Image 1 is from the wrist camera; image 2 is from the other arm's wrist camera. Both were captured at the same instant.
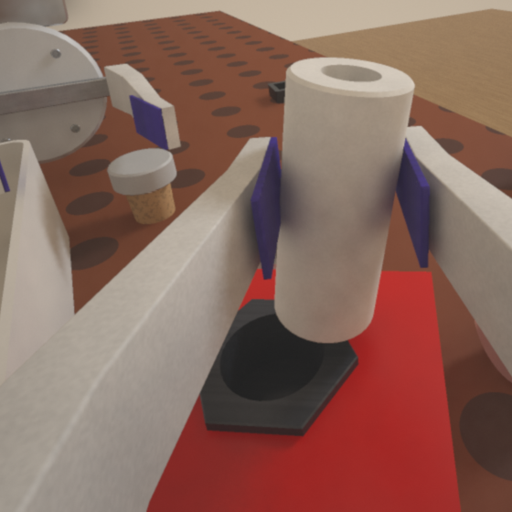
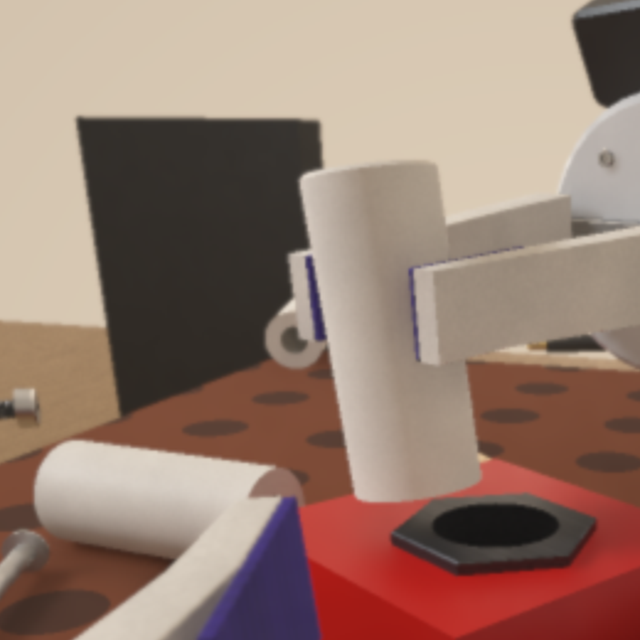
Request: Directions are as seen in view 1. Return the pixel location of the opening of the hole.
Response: x=272, y=352
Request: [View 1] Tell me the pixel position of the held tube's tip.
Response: x=324, y=302
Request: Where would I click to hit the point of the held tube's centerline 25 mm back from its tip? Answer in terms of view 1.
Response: x=333, y=230
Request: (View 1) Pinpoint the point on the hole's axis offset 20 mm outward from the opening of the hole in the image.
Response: x=262, y=297
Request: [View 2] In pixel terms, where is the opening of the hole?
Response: x=495, y=524
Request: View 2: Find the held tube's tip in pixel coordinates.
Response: x=418, y=485
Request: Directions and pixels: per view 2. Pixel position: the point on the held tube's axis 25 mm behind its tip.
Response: x=401, y=373
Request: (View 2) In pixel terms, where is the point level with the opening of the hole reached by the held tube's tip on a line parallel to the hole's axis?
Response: x=420, y=519
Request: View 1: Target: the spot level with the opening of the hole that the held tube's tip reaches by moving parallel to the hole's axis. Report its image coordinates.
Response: x=326, y=323
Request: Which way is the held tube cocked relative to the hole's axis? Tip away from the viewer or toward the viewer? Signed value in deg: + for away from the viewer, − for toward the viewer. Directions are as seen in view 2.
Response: -6
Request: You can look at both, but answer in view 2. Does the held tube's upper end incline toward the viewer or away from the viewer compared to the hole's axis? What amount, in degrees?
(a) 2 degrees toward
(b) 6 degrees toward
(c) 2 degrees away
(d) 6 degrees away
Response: d
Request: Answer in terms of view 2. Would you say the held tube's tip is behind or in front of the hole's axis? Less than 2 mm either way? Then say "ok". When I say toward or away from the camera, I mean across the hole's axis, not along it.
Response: behind
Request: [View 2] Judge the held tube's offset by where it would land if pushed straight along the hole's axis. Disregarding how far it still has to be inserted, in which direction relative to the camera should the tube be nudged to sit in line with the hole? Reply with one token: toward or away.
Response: toward
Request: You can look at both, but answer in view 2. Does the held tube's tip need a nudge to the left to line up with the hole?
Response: no
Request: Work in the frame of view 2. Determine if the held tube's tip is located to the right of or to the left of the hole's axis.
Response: left
